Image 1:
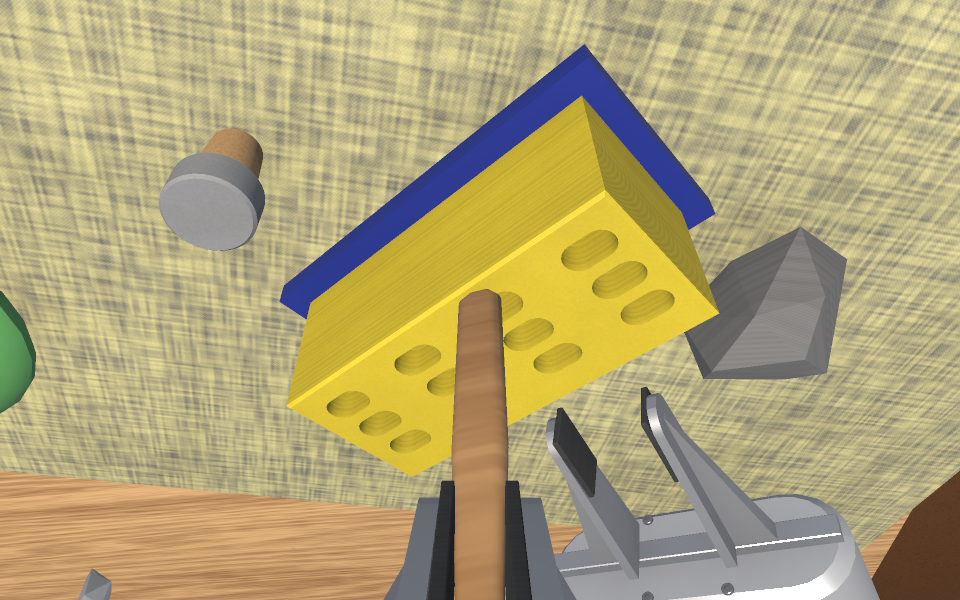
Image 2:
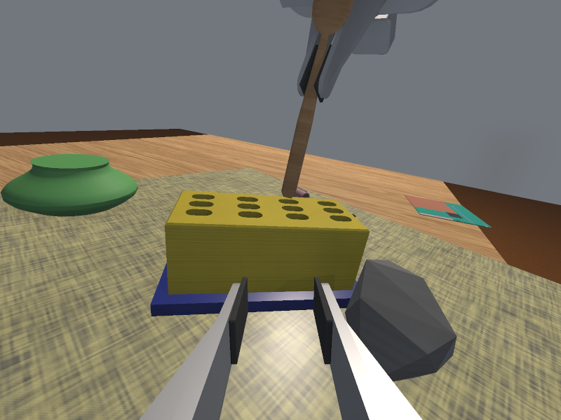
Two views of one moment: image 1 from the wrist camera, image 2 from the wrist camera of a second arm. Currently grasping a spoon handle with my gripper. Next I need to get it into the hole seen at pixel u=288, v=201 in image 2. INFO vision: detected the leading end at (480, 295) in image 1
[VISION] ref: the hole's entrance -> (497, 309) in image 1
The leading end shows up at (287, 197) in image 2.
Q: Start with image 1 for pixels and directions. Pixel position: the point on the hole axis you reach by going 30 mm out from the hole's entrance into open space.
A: (500, 392)
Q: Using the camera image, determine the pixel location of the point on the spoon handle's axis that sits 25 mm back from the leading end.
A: (480, 348)
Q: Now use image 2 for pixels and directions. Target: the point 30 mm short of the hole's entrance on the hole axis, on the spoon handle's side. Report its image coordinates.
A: (294, 163)
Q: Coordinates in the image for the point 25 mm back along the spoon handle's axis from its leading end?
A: (294, 166)
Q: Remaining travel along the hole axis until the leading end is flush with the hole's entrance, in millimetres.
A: 0.6 mm
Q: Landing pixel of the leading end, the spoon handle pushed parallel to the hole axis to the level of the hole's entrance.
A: (287, 198)
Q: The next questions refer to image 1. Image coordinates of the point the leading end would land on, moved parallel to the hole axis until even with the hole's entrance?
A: (479, 294)
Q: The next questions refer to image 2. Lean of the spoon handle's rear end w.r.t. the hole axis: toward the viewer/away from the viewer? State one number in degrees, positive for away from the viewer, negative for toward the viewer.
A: 11.0
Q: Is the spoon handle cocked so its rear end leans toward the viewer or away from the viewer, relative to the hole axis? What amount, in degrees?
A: 11.0° away
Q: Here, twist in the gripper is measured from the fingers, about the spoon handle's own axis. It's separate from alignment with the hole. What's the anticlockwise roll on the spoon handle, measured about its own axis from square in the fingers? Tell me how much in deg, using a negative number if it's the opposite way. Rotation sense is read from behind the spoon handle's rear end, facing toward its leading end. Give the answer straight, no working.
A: 15.3
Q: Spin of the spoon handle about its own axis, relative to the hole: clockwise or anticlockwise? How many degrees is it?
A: 26.5° clockwise
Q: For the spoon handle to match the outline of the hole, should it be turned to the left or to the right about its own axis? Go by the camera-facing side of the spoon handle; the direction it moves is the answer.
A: Right
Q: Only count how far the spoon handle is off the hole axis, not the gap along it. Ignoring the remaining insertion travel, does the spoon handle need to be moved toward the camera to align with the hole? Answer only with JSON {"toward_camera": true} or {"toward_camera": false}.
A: {"toward_camera": true}
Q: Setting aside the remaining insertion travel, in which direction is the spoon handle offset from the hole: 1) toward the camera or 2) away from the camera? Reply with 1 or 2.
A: 2
